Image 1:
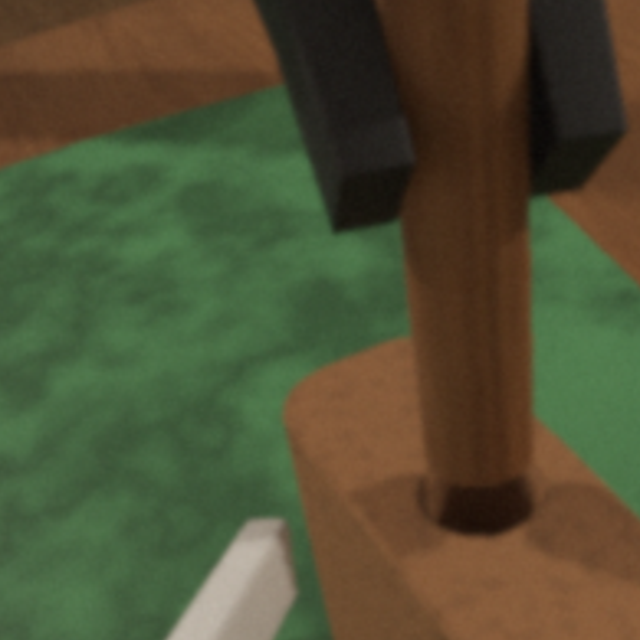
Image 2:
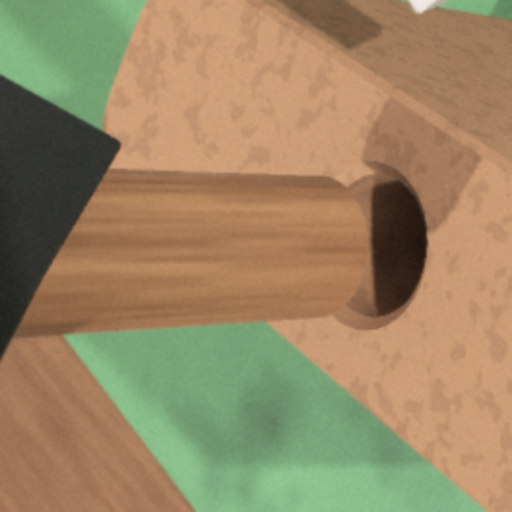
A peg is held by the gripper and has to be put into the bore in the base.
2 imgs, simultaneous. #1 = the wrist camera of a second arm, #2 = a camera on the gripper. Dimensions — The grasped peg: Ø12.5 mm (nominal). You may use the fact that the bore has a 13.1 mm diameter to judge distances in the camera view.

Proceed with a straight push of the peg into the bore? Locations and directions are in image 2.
Yes. It's lined up and straight, so guide it straight in.
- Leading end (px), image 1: (479,449)
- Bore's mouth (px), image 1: (481,490)
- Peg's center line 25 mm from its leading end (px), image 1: (467,260)
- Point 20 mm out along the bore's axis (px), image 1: (472,353)
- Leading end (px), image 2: (316,246)
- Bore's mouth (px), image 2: (366,244)
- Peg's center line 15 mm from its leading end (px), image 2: (184,248)
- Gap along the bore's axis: 6.3 mm
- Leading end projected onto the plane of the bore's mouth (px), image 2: (366,246)
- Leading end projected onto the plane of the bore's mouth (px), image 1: (481,489)
